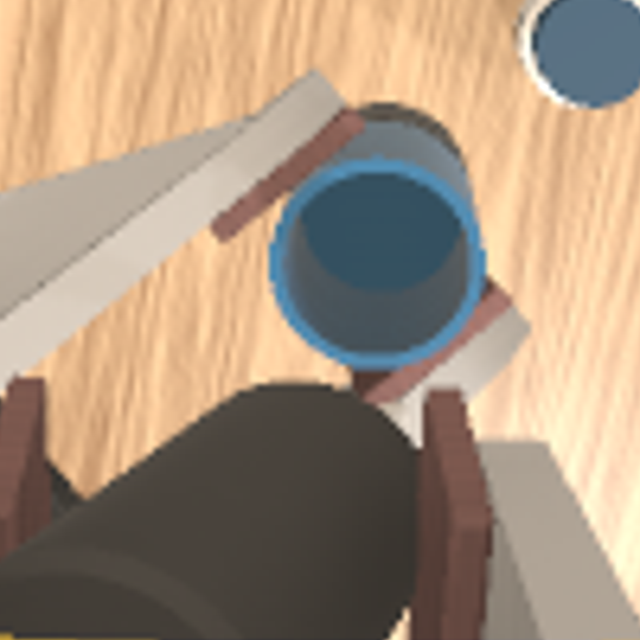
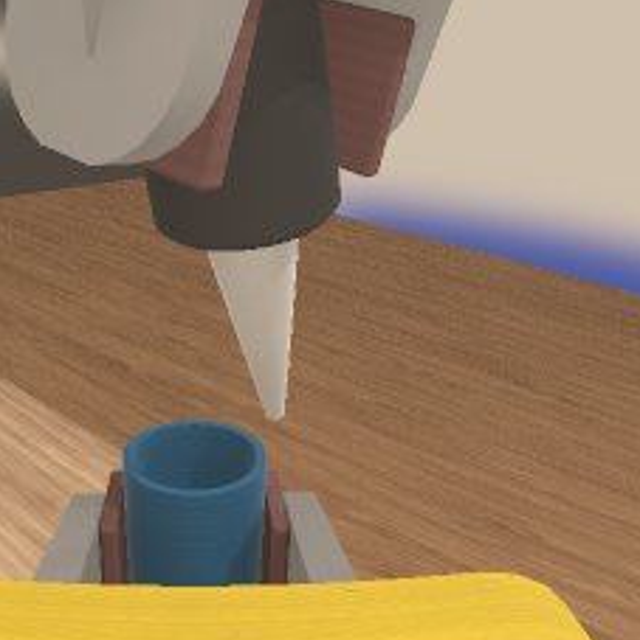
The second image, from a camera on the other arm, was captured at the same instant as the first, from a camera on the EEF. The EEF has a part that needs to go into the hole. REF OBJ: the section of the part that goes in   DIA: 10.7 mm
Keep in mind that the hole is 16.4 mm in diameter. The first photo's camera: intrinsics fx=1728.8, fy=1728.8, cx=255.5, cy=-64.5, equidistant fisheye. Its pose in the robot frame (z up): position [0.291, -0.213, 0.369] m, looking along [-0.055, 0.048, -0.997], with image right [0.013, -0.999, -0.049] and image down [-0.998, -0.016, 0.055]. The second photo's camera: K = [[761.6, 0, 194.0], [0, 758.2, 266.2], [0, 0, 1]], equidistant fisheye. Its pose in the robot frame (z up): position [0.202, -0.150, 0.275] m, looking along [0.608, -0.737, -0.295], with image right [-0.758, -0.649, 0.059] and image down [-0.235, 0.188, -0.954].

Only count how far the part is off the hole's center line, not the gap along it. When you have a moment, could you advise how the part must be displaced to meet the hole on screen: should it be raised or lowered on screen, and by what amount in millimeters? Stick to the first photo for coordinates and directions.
Raised, 11 mm
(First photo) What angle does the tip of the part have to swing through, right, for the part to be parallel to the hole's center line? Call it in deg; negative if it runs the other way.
-13
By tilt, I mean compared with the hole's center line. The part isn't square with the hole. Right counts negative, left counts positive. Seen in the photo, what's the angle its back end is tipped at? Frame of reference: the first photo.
13°
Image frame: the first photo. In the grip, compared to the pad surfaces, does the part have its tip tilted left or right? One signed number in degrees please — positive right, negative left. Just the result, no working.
18
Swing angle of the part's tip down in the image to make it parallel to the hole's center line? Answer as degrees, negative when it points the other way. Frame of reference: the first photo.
-1
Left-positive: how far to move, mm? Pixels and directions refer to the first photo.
2 mm
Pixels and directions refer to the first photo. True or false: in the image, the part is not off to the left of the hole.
True
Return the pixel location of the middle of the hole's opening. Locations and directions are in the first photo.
(377, 265)
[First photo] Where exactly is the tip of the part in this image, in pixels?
(396, 413)
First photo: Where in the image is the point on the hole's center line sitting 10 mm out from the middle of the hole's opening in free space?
(374, 289)
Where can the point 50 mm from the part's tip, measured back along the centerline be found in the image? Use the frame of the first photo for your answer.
(183, 637)
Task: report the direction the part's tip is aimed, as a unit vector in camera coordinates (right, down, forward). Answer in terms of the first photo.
[0.31, 0.01, 0.95]
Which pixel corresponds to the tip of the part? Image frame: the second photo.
(275, 414)
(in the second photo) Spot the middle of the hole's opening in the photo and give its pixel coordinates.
(194, 454)
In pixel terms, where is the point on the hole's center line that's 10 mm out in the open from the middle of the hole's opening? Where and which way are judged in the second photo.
(194, 386)
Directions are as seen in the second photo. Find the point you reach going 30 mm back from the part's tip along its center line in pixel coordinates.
(242, 177)
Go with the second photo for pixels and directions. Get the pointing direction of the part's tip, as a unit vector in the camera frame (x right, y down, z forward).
[0.16, 0.88, 0.45]
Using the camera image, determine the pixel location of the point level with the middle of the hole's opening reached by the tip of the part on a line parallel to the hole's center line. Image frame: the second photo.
(271, 476)
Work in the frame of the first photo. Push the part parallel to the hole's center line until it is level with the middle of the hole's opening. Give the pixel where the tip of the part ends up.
(397, 384)
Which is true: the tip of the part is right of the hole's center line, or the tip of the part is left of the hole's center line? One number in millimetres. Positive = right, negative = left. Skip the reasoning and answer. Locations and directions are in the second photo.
10
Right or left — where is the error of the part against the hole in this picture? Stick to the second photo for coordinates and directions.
Right
